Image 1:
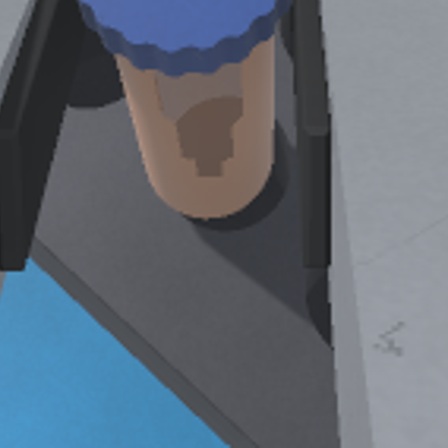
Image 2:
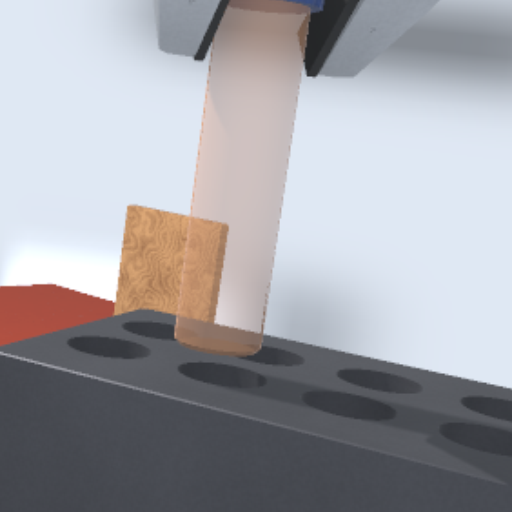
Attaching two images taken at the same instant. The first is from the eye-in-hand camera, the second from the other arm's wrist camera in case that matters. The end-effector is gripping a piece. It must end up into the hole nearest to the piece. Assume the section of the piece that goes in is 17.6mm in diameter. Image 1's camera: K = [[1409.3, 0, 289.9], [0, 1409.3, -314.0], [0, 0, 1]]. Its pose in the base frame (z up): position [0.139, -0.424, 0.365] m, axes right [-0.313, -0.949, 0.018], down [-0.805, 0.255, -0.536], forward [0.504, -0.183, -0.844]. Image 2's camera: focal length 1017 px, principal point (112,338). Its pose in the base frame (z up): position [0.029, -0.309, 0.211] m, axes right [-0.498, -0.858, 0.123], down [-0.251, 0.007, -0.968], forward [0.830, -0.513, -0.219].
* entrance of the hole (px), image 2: (222,374)
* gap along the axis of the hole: 5.8 mm
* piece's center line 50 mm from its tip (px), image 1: (193,25)
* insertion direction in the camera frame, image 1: [-0.02, 0.54, 0.84]
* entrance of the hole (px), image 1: (226,162)
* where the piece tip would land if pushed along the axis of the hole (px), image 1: (210,164)
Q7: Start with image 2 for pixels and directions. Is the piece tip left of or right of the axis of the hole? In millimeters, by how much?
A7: left, 2.0 mm
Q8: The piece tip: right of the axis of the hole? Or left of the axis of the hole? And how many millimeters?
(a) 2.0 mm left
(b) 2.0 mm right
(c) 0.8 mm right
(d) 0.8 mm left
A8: a
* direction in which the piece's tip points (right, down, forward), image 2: [-0.11, 0.97, 0.20]
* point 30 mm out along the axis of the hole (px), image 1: (221,101)
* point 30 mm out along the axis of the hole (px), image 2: (244,228)
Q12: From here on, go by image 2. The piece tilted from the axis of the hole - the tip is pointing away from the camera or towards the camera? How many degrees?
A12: towards, 1 degree
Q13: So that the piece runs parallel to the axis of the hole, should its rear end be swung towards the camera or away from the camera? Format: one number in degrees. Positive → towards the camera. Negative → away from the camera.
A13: 1
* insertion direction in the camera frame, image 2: [-0.12, 0.97, 0.22]
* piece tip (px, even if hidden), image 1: (209,153)
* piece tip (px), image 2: (216,346)
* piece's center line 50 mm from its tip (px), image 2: (251,92)
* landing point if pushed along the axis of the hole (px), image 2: (212,374)
